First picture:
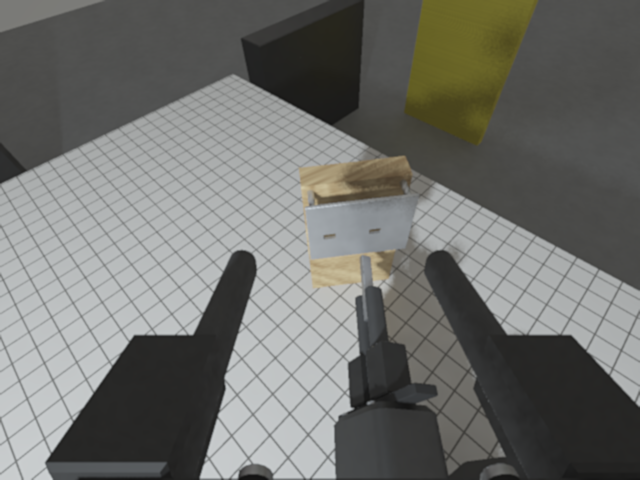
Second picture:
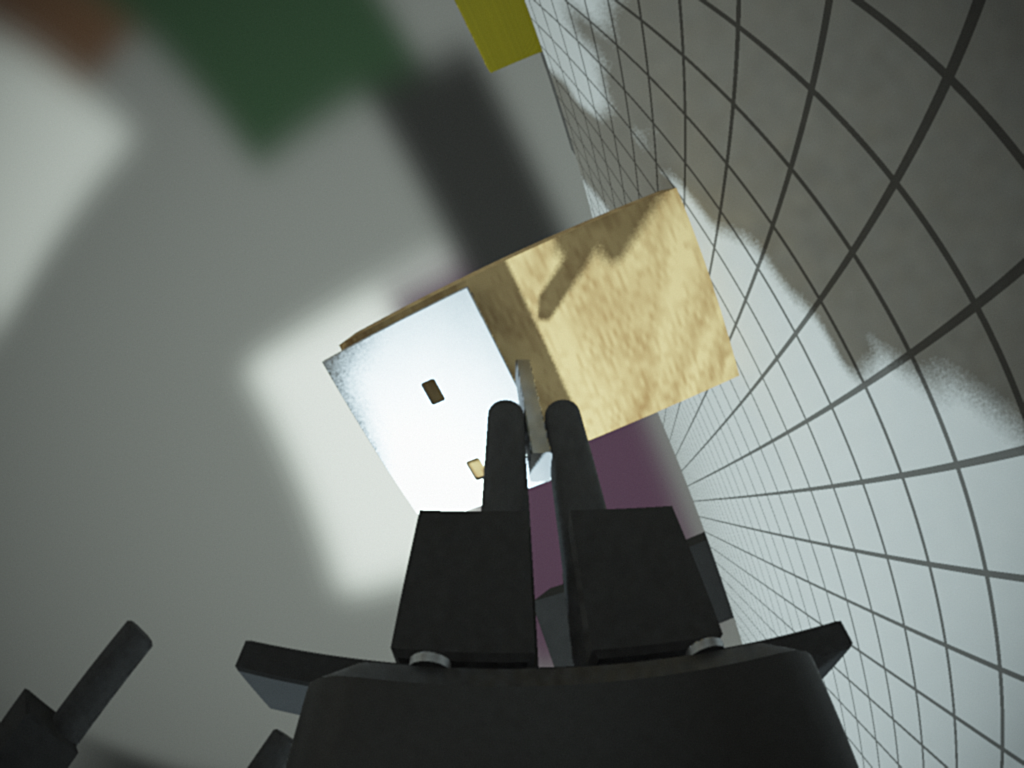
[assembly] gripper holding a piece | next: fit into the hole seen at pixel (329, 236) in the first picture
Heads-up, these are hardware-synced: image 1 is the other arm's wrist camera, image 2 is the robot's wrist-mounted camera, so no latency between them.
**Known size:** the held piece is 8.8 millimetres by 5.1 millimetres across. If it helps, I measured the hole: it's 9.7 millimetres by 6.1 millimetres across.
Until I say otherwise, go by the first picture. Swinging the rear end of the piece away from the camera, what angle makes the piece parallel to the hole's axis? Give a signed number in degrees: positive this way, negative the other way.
-1.5
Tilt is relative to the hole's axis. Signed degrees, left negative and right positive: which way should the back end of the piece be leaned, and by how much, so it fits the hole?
+7.2°
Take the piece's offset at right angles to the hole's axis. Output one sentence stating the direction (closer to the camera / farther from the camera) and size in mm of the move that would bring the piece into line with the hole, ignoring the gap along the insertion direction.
Move it 37 mm closer to the camera.
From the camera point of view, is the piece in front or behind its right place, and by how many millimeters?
Behind, 37 mm
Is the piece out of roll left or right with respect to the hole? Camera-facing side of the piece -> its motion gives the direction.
Right
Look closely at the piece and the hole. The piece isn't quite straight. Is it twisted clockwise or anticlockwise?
clockwise
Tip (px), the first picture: (364, 257)
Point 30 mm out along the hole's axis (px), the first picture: (335, 268)
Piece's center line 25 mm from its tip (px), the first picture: (367, 283)
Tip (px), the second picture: (522, 370)
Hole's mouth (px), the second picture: (477, 469)
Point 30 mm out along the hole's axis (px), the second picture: (468, 515)
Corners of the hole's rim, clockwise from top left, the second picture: (464, 462), (478, 456), (489, 476), (476, 481)
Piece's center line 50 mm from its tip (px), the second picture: (537, 451)
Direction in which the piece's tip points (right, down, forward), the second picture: [-0.05, -0.44, 0.90]
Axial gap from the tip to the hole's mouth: 1 mm
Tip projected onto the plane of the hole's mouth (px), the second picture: (522, 370)
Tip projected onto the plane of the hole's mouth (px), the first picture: (364, 256)
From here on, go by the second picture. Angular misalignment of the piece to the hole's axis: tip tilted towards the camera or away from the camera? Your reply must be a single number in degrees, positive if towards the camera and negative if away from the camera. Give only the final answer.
4.4
